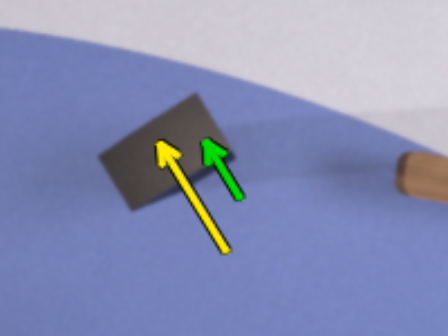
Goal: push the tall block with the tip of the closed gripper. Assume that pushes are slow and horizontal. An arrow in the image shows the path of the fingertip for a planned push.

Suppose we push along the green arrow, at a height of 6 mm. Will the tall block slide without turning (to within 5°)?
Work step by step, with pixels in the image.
The push goes from (239, 197) to (206, 143).
In the image, it goes mostly up.
The center of mass is at (186, 157). Projected to the push's height, it's at (198, 159).
The push's line passes right of the center of mass.
Pushing up, right of the center of mass, turns it counterclockwise.
Answer: No.
